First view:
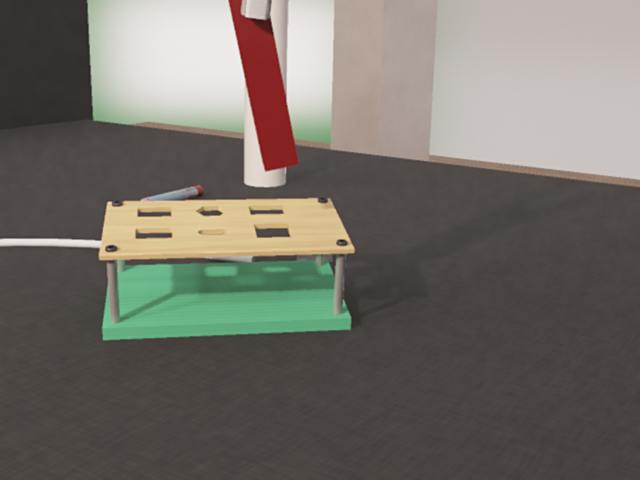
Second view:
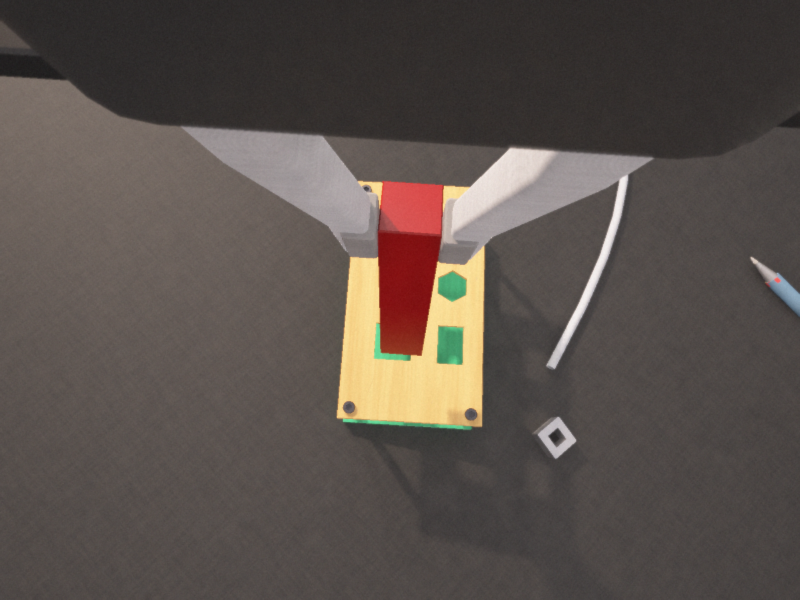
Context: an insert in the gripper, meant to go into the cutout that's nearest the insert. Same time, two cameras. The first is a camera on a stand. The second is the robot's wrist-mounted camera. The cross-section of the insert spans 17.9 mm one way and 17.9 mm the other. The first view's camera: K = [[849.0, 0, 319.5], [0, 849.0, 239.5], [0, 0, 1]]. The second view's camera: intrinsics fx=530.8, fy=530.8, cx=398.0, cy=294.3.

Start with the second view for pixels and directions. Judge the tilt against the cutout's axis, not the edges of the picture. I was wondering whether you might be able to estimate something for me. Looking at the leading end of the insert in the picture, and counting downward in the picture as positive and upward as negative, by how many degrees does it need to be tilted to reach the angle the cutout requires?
-12°

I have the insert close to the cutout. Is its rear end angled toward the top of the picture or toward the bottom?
Top

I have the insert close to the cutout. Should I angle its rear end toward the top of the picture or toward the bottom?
Bottom

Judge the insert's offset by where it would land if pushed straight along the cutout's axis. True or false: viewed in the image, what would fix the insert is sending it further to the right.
False

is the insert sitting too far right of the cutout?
yes

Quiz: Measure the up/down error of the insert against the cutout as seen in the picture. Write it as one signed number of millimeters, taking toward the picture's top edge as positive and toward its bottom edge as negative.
-3.8 mm

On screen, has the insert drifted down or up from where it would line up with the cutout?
Down
